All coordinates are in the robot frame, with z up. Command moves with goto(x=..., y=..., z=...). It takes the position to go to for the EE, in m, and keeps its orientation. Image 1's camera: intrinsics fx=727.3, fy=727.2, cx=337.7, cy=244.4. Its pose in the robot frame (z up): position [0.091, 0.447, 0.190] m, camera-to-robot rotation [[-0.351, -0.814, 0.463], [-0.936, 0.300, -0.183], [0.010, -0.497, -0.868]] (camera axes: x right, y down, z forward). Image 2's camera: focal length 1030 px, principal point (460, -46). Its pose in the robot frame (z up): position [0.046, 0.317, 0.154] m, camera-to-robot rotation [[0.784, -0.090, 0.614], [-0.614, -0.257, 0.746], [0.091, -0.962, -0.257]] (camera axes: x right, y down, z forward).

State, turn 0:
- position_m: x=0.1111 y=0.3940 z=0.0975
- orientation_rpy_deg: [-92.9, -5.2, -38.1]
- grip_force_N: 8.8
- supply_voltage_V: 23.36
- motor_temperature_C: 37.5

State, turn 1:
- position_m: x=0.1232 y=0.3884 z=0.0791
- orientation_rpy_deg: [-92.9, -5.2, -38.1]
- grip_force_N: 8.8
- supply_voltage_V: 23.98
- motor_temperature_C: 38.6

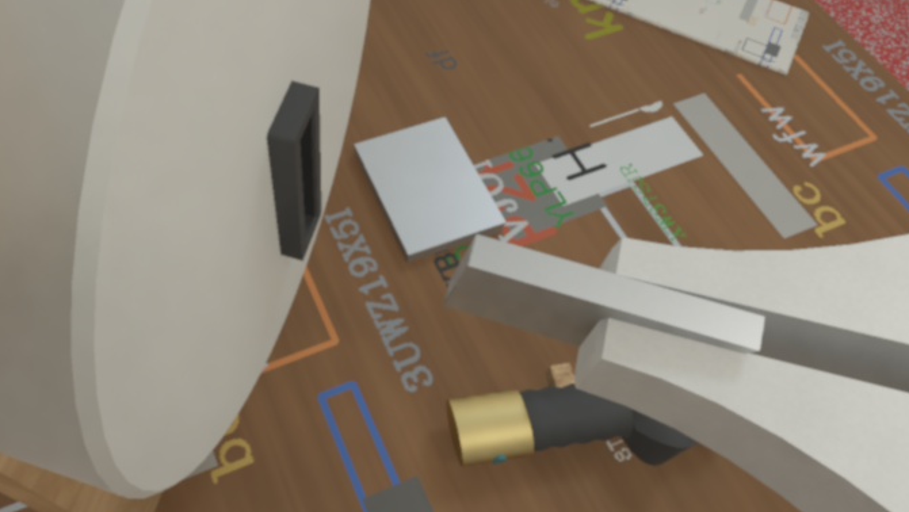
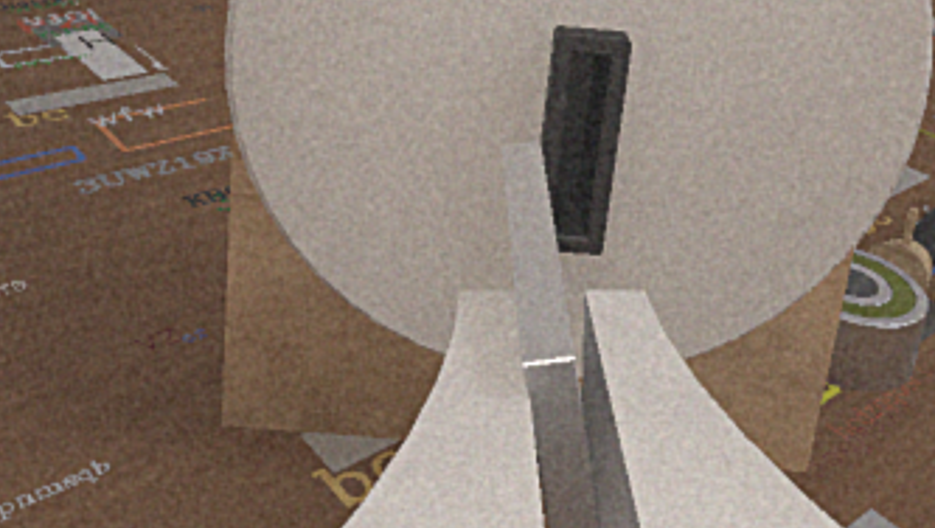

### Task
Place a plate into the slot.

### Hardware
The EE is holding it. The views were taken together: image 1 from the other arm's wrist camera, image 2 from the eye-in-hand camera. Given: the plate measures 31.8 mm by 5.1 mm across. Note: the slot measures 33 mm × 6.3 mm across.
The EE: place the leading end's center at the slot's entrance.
goto(x=0.1488, y=0.4061, z=0.0803)

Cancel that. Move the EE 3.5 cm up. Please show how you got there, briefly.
Now at x=0.1232 y=0.3884 z=0.0791
Move by x=0.0000 y=0.0000 z=0.0350
x: 0.1232 + 0.0000 = 0.1232
y: 0.3884 + 0.0000 = 0.3884
z: 0.0791 + 0.0350 = 0.1141
Answer: goto(x=0.1232, y=0.3884, z=0.1141)

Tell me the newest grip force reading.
8.8 N
